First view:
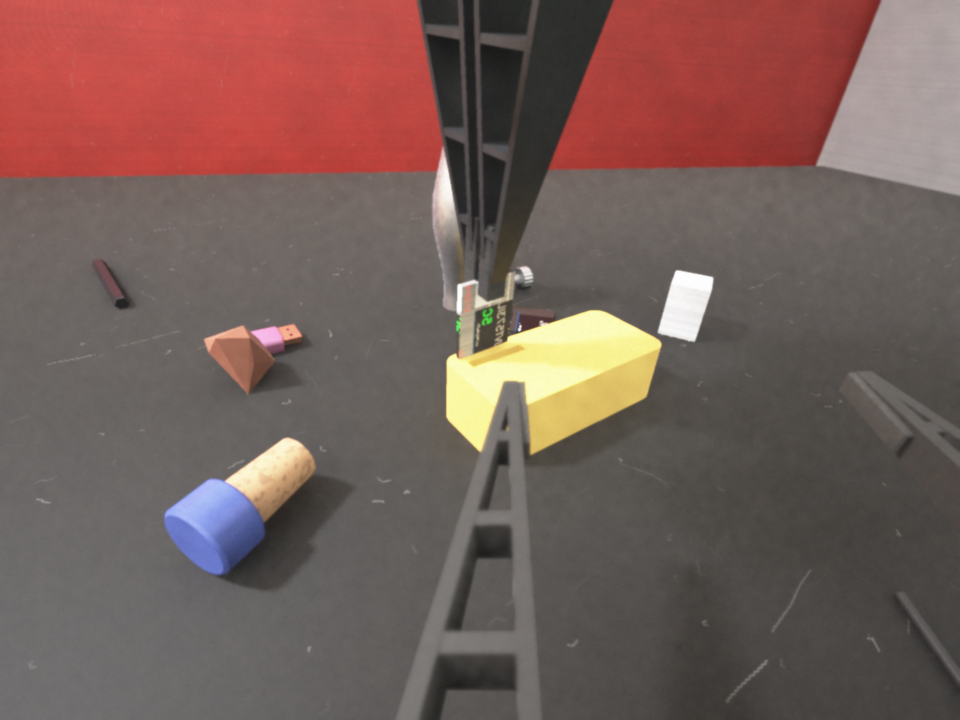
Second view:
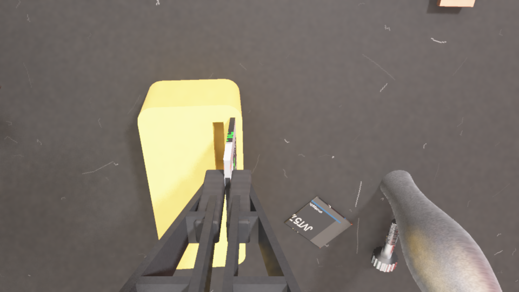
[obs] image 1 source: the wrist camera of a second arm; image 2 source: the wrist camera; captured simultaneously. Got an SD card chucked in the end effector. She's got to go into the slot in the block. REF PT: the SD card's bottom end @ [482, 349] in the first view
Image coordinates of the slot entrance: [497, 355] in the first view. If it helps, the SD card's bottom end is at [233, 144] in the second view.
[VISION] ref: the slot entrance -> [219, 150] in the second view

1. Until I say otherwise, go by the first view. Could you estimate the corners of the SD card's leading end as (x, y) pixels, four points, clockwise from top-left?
[455, 357], [504, 339], [507, 342], [458, 360]

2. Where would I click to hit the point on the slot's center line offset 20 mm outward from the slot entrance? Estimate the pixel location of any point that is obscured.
[500, 310]

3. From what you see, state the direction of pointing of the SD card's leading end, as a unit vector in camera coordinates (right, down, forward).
[-0.06, 0.79, 0.61]

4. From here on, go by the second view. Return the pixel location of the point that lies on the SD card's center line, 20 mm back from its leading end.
[230, 171]

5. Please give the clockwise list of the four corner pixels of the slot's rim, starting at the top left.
[212, 122], [223, 121], [226, 176], [216, 177]

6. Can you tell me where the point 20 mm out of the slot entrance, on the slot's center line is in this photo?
[219, 179]

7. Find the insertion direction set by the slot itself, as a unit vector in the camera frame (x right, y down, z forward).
[-0.08, -0.52, 0.85]

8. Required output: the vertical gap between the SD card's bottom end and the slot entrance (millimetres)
0.8

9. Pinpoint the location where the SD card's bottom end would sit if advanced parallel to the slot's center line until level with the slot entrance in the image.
[233, 143]

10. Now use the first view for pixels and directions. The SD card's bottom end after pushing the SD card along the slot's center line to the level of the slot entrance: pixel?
[482, 351]

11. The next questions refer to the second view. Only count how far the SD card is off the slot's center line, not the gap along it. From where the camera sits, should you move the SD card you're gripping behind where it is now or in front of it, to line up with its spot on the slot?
Behind

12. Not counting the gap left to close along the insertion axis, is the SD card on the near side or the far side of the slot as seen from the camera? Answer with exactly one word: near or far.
near

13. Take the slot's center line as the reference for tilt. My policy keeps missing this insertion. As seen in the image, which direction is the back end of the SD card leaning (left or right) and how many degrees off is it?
Left, 5 degrees

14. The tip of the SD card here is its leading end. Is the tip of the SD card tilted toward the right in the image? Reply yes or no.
yes

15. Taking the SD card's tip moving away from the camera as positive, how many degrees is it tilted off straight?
3°

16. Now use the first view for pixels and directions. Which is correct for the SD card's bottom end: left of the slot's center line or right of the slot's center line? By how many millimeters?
6.0 mm left

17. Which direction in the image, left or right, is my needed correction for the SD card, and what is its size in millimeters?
Right, 6.0 mm
